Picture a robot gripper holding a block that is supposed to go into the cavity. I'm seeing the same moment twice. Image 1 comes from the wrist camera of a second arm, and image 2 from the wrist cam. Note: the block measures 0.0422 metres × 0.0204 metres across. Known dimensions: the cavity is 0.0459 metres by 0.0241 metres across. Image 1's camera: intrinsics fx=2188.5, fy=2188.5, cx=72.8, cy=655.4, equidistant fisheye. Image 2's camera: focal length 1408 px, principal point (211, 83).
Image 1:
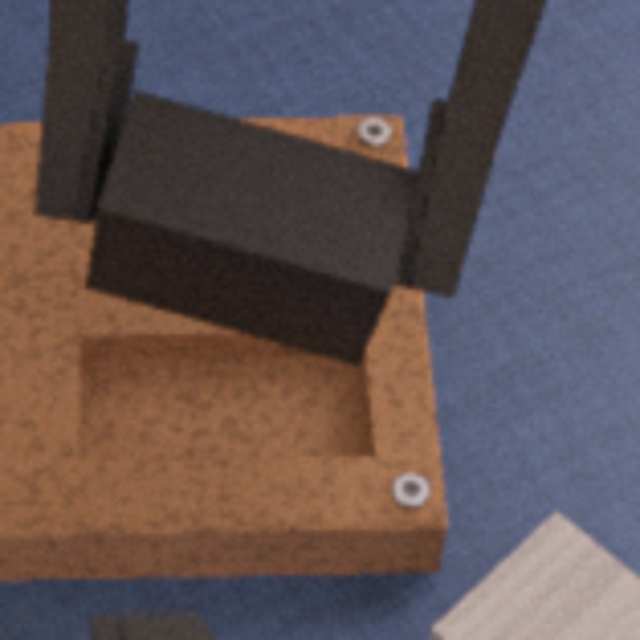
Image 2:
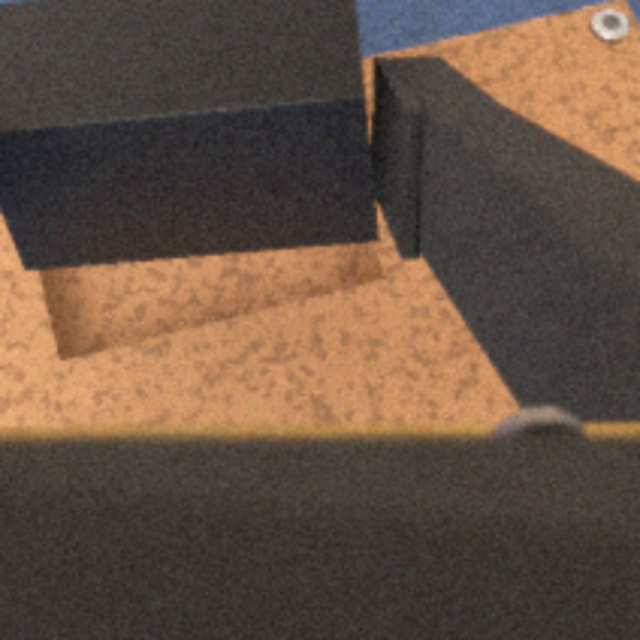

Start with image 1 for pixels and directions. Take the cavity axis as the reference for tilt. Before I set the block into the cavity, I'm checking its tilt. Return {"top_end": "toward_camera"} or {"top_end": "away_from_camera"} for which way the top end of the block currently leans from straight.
{"top_end": "toward_camera"}
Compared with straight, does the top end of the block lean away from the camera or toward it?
toward
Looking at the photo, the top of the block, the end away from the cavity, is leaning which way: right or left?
right
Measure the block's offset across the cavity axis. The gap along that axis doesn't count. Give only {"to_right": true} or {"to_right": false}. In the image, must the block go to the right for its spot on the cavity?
{"to_right": false}
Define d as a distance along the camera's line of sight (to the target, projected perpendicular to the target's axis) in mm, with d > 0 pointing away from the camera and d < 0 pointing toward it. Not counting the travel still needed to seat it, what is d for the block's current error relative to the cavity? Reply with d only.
5.7
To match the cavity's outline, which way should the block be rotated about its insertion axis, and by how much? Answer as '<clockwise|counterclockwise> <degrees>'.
counterclockwise 15
